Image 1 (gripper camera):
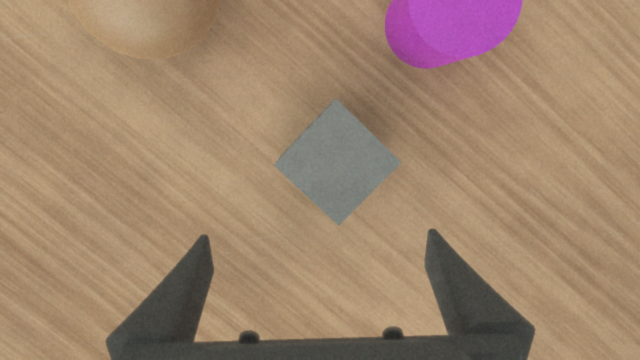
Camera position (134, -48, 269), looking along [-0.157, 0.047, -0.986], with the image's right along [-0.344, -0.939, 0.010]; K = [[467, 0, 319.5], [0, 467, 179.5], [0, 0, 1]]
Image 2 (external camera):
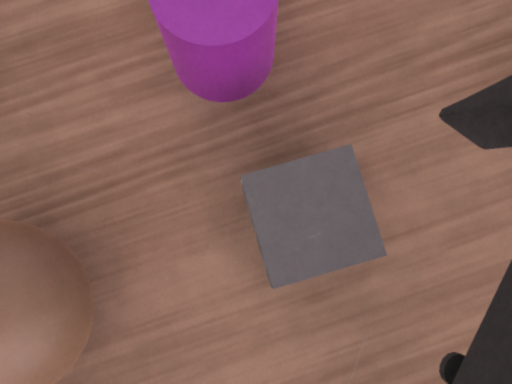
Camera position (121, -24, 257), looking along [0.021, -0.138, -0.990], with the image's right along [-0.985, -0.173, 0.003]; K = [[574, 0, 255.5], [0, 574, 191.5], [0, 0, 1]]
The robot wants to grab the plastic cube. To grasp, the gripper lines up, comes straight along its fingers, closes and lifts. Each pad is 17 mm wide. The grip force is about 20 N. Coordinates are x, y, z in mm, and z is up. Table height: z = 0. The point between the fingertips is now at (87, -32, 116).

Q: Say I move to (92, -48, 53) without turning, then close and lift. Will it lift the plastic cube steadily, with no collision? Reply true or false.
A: false

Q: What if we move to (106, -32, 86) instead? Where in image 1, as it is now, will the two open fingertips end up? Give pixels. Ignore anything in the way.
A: (210, 187) and (394, 183)

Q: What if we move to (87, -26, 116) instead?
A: (192, 259) and (406, 254)
